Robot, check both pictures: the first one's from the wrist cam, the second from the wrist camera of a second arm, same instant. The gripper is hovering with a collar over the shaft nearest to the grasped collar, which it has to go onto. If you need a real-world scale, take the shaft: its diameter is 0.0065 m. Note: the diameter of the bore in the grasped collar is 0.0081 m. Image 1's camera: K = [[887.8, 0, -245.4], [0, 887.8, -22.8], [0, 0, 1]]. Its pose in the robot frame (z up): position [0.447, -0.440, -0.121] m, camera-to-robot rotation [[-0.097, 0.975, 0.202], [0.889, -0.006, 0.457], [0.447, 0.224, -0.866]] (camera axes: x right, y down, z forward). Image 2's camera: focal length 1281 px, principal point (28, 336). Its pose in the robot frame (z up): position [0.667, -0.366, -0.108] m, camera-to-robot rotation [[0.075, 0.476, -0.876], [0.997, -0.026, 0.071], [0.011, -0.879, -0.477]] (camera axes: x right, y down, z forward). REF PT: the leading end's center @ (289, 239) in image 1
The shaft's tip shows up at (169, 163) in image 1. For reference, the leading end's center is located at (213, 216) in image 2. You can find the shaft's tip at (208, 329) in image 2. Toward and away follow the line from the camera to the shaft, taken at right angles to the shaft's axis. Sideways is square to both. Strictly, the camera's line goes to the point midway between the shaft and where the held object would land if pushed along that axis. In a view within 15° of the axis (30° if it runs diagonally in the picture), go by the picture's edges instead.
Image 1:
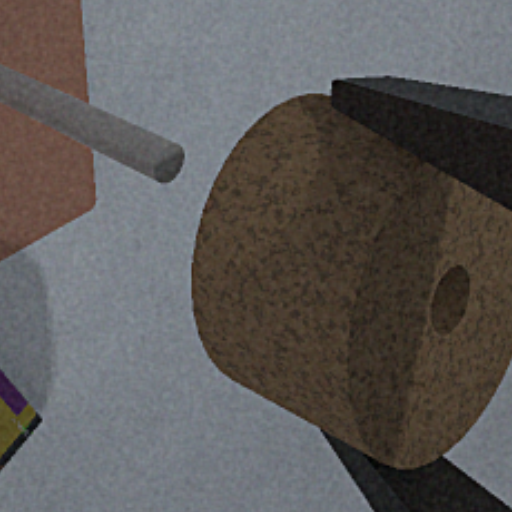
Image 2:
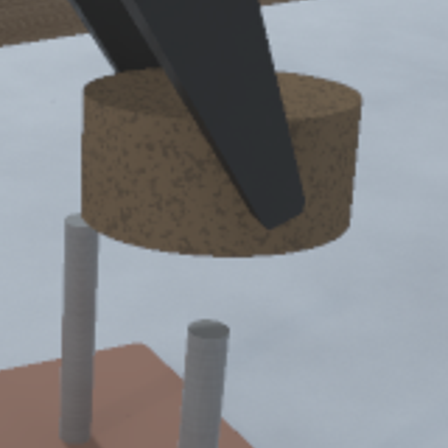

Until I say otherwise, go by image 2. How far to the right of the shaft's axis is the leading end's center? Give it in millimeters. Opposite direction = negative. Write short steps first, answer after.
Leading end at (213, 216), shaft at (208, 329)
Gap along the axis ≈ 19.8 mm
Pushed straight on, it lands at (203, 335)
Its miss has a component of 5.0 px to the left
Scale that way ≈ 6.56 px/mm
Offset = 5.0 / 6.56 = 0.8 mm
Answer: -0.8
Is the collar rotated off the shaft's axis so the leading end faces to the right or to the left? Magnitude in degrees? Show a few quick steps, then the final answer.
Leading end at (213, 216)
10 mm back along its center line: (217, 148)
If it were straight, that would be at (219, 151)
The difference has a component of 2.0 px to the left
At about 7.08 px/mm, that's 2.0 / 7.08 = 0.3 mm
Its tail end leans asin(0.3 / 10) = 2° that way, so its leading end points to the right
Answer: 2 degrees right
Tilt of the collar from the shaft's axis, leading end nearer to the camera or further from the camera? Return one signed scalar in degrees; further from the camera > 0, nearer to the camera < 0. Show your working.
Leading end at (213, 216)
10 mm back along its center line: (217, 148)
If it were straight, that would be at (219, 151)
The difference has a component of 2.7 px further from the camera
At about 2.41 px/mm, that's 2.7 / 2.41 = 1.1 mm
Its tail end leans asin(1.1 / 10) = 6° that way, so its leading end points nearer to the camera
Answer: -6
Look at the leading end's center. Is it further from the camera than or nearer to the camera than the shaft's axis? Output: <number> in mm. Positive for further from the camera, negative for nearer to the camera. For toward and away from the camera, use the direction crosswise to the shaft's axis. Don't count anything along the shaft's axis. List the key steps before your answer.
Image 2: leading end at (213, 216), shaft at (208, 329)
Image 1: leading end at (289, 239), shaft at (169, 163)
Let g be the gap along the axis, d the offset away from image 2's camera, and s the offset to the right in image 2
s ≈ -0.8 mm
In image 2 it looks 16.5 mm out along the axis: 0.88 g + 0.47 d = 16.5
In image 1 it looks 2.2 mm across the axis (down is positive): -0.99 d - 0.15 s = 2.2
Solving: g = 19.9 mm, d = -2.1 mm
Answer: -2.1
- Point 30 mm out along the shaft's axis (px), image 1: (382, 264)
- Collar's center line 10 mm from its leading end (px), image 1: (372, 270)
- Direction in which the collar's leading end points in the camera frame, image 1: [-0.45, -0.11, 0.88]
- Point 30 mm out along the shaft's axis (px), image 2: (225, 144)
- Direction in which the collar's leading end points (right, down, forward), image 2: [0.00, 0.93, 0.37]
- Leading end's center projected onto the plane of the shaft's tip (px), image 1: (161, 176)
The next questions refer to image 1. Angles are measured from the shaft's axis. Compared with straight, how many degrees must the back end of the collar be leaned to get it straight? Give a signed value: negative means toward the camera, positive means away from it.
+3°
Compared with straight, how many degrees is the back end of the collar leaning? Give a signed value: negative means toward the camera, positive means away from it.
-3°
